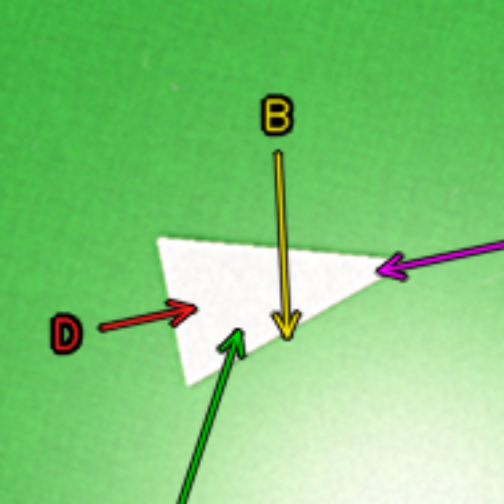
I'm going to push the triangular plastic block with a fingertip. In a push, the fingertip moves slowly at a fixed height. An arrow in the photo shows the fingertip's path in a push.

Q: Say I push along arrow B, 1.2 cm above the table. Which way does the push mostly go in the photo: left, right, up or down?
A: down

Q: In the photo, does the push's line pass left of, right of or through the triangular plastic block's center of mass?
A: Right of it

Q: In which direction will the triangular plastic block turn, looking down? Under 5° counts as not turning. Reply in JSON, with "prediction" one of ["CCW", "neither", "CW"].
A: {"prediction": "CW"}
